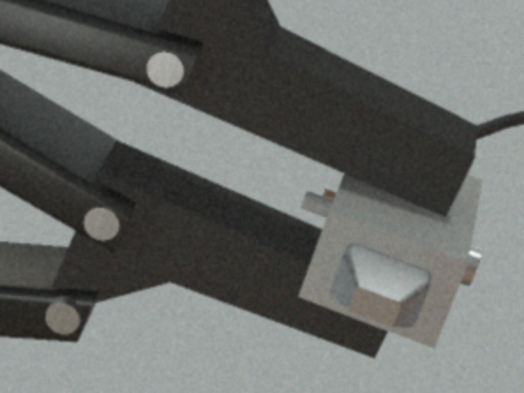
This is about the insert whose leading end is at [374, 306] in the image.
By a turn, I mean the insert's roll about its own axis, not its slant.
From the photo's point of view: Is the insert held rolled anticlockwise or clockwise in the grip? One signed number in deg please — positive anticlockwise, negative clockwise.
5

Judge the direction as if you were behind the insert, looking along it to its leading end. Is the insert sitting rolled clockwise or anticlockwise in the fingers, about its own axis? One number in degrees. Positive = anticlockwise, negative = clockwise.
-5

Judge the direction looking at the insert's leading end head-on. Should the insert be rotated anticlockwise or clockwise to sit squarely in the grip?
Clockwise

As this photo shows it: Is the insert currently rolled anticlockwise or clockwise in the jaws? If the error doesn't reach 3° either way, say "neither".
Anticlockwise
